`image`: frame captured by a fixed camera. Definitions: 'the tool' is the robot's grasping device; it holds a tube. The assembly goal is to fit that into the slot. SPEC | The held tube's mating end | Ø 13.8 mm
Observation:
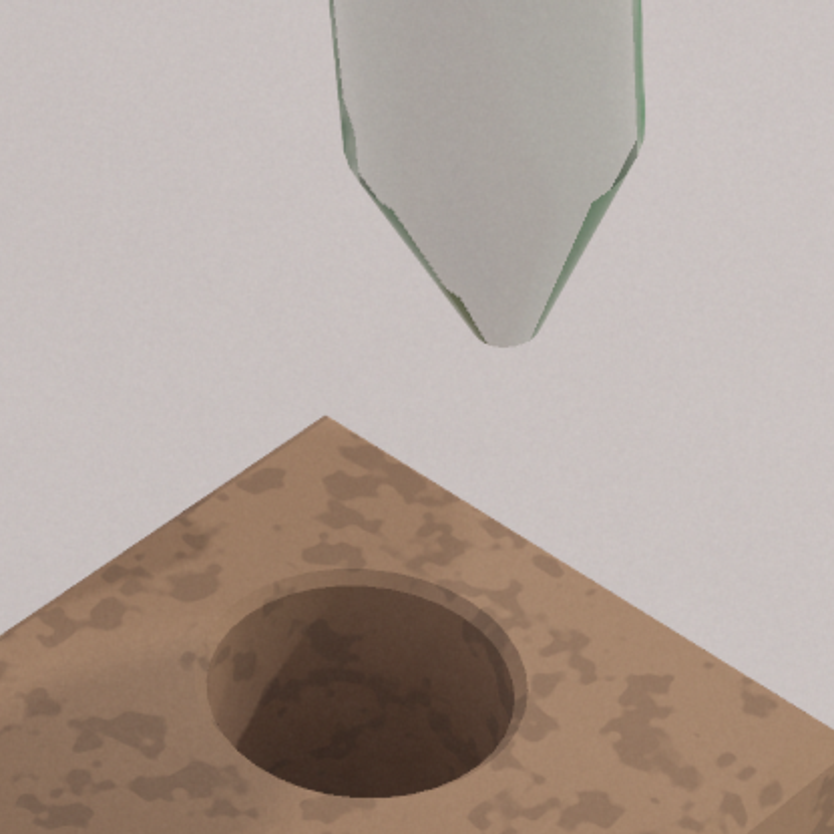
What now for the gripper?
Tilt the tube's tail end 7° right and 6° away from the camera, pivoting on its tip. Move the tube 5 mm left and 12 mm towards the camera. Then push it straight in.
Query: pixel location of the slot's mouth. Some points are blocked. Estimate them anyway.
x=361, y=680
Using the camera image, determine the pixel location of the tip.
x=506, y=321
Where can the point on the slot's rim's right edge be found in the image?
x=515, y=694
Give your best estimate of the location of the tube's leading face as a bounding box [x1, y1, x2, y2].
[469, 296, 542, 347]
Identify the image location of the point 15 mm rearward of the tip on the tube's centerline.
x=490, y=83
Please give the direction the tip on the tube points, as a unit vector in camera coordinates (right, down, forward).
[0.11, 0.68, 0.73]
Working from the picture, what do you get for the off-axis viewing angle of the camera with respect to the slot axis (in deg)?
47°
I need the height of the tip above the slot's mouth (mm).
13 mm
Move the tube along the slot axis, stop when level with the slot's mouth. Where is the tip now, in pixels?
x=485, y=525
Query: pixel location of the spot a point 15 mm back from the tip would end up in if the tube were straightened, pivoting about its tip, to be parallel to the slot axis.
x=532, y=62
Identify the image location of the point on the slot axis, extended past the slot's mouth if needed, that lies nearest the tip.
x=377, y=474
